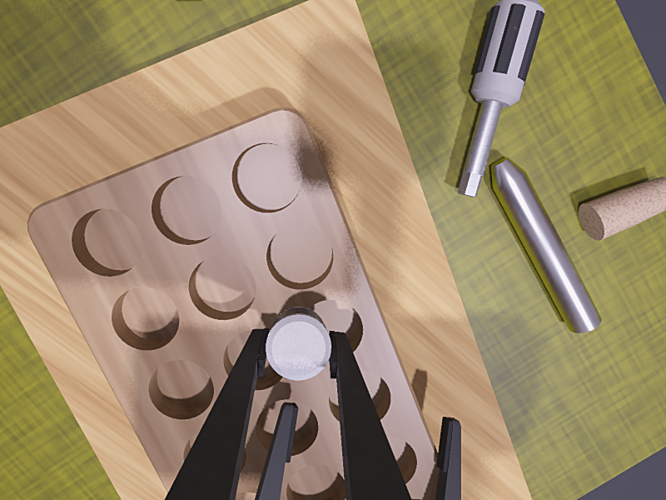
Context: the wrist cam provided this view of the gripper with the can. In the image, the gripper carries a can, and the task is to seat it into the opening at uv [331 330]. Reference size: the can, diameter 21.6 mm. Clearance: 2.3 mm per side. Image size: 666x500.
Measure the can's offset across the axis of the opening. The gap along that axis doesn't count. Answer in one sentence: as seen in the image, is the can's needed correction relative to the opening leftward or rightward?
Its needed correction is rightward.

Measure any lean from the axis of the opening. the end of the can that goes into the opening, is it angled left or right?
left

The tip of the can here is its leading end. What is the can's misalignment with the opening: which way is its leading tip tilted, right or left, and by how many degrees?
Left, 2 degrees

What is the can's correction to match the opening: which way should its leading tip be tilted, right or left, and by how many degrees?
Right, 2 degrees

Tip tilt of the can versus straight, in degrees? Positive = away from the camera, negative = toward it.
+13°

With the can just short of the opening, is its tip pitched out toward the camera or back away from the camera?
Back away from the camera

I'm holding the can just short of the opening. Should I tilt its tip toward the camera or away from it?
Toward the camera.
